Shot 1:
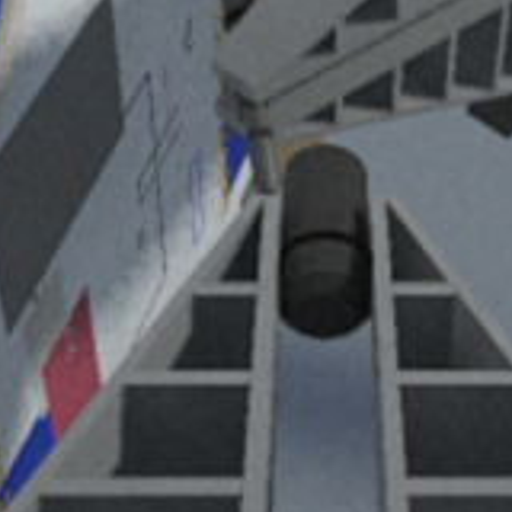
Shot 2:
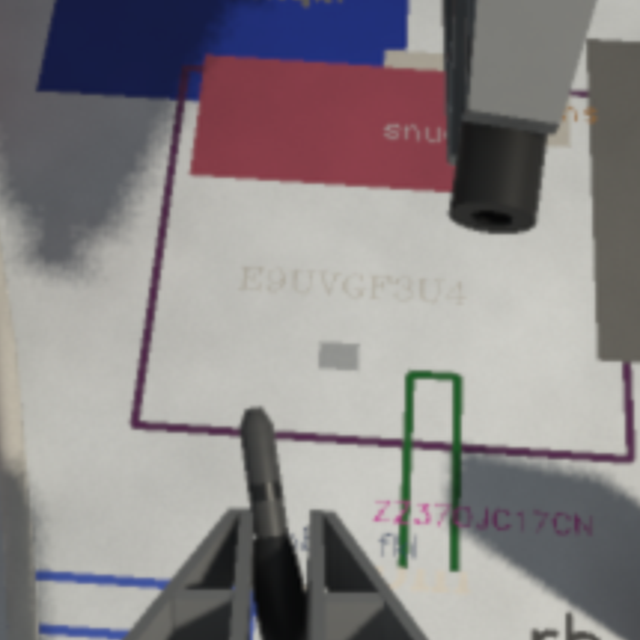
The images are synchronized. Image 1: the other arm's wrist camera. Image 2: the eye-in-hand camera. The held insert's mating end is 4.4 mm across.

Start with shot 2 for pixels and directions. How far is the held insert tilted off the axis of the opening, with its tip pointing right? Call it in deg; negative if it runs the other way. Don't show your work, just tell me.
-17

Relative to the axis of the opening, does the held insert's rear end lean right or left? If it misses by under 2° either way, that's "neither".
Right

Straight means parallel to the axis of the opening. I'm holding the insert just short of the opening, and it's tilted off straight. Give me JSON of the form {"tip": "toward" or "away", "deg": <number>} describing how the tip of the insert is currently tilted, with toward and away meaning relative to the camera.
{"tip": "toward", "deg": 10}

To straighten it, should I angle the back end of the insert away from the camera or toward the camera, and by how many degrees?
Toward the camera, 10 degrees

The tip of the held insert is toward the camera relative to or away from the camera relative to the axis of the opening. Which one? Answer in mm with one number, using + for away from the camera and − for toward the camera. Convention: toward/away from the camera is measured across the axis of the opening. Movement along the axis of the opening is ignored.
+8

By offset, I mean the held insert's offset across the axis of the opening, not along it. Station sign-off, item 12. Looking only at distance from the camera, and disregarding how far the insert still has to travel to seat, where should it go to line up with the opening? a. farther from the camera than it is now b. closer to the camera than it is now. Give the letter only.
b
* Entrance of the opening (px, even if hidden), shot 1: [324, 177]
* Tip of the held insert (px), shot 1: [268, 194]
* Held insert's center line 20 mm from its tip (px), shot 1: [252, 93]
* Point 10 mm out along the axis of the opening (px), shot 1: [324, 129]
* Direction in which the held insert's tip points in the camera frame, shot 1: [0.16, 0.79, -0.59]
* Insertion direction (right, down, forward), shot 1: [0.00, 0.58, -0.81]
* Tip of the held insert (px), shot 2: [253, 407]
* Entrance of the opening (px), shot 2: [492, 218]
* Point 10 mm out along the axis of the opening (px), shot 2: [481, 297]
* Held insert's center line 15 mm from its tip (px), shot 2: [270, 525]
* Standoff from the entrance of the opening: 26 mm
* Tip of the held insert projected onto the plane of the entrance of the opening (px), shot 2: [286, 210]
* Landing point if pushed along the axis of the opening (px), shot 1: [261, 319]

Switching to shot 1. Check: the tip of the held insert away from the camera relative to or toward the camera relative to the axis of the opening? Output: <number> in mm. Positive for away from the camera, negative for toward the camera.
+26

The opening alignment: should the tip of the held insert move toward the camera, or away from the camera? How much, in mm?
26 mm toward

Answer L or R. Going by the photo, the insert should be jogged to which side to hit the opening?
R

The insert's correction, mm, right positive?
8 mm
